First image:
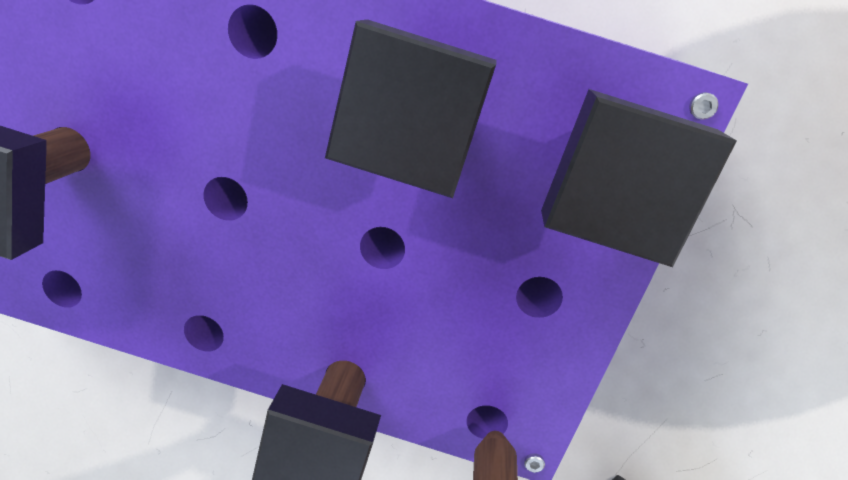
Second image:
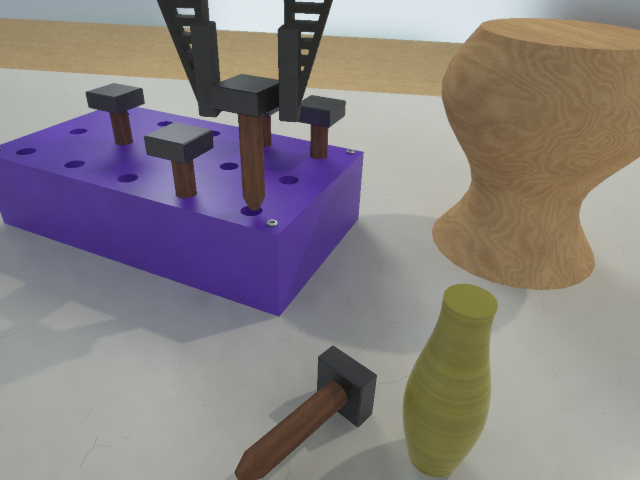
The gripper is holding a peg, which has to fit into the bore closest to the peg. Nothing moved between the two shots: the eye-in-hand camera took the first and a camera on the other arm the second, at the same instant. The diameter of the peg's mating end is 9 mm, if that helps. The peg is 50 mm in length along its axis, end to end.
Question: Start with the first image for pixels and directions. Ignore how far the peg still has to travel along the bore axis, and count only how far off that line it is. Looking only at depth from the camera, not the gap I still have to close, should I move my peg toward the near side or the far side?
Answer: Toward the near side.
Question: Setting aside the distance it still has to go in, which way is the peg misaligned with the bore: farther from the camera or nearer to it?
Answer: Farther
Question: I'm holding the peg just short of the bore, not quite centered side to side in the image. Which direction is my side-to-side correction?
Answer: Leftward.
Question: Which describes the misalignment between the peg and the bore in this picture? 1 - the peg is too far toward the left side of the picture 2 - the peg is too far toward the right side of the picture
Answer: 2
